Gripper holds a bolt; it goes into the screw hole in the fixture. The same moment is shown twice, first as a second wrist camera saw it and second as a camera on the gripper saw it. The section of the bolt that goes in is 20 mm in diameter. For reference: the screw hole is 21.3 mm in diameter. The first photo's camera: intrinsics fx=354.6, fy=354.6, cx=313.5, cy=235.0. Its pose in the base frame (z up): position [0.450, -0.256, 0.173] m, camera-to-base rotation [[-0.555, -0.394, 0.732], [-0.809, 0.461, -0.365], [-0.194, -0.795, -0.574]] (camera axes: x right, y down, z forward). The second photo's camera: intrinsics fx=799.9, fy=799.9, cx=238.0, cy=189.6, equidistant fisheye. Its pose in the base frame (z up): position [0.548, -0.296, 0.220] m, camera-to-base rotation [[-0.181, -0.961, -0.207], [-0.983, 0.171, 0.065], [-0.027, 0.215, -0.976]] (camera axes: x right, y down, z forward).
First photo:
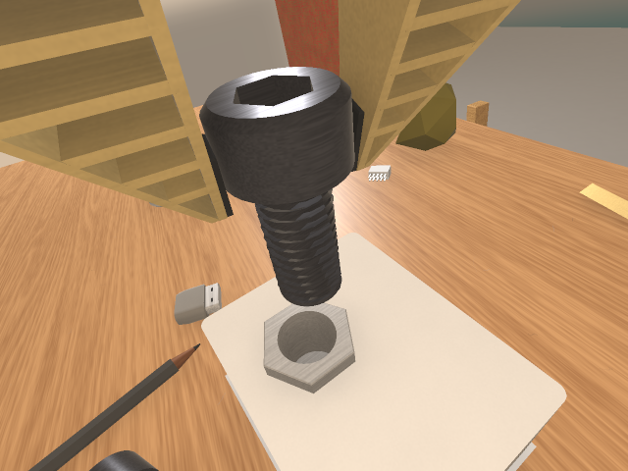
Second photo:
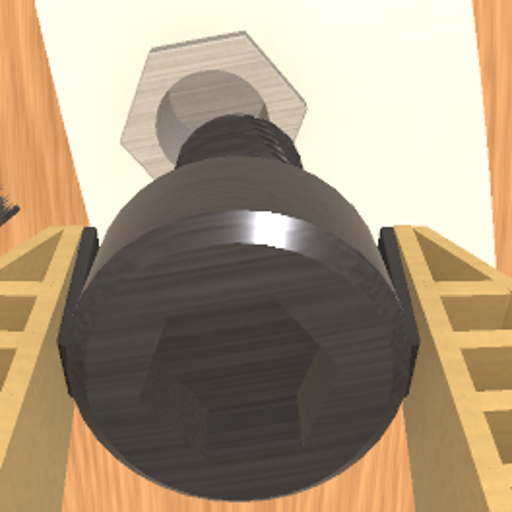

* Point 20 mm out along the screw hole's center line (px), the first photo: [298, 301]
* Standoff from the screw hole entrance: 26.6 mm
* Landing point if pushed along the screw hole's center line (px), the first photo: [319, 330]
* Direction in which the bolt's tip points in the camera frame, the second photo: [0.00, -0.33, 0.94]
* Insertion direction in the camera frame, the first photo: [0.12, 0.74, 0.66]
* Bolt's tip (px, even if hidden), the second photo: [238, 173]
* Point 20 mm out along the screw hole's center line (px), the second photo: [208, 158]
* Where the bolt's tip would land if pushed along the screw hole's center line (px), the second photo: [239, 127]

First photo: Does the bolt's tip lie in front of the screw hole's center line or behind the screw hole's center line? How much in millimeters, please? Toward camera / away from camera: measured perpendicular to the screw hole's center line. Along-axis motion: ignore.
0.9 mm behind

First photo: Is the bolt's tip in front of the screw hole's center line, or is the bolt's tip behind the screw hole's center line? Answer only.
Behind
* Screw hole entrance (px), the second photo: [212, 125]
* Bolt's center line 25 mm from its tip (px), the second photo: [238, 235]
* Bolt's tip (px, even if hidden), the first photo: [310, 282]
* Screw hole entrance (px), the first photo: [306, 335]

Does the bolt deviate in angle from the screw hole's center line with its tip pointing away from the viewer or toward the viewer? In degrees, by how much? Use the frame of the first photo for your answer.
0 degrees
